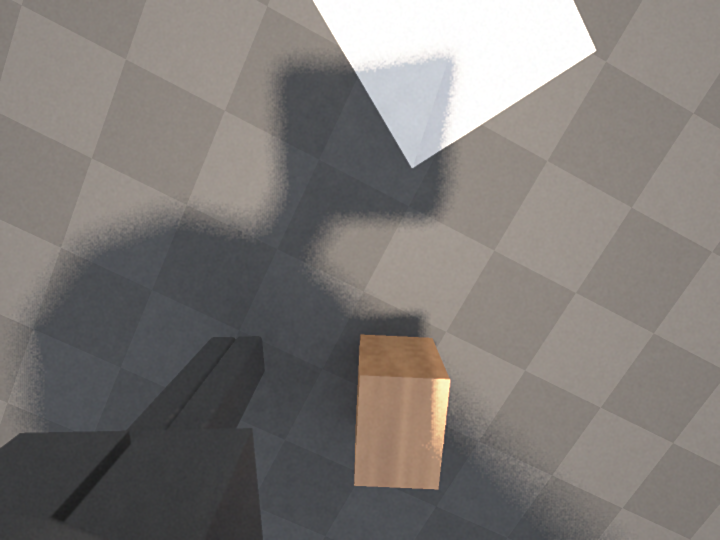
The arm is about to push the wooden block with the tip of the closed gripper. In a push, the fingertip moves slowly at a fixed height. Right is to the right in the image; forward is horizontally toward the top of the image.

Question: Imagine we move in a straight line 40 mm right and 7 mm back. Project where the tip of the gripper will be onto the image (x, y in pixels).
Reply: [377, 375]

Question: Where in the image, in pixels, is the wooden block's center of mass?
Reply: [396, 405]

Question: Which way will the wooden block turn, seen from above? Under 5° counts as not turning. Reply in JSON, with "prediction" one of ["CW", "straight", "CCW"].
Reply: {"prediction": "CW"}
